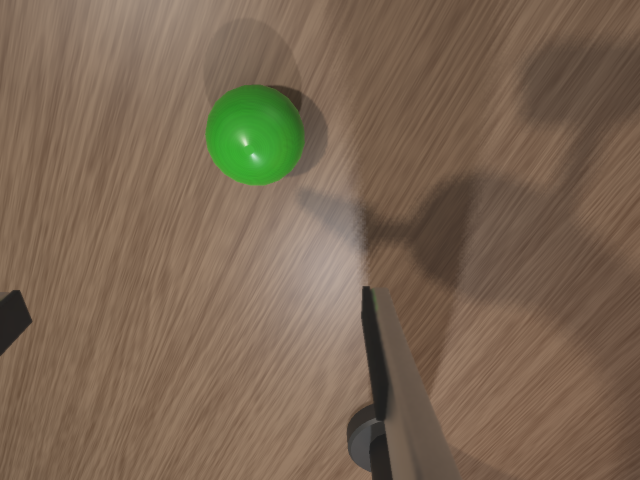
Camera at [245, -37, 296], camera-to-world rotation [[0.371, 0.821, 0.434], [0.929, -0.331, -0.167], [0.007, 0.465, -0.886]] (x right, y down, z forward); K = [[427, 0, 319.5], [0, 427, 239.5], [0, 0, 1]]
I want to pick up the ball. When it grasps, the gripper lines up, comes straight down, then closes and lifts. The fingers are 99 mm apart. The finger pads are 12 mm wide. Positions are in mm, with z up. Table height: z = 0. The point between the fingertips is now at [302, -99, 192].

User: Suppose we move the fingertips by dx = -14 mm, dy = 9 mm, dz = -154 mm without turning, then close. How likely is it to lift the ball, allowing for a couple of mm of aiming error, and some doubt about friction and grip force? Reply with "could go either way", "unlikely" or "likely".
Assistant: likely
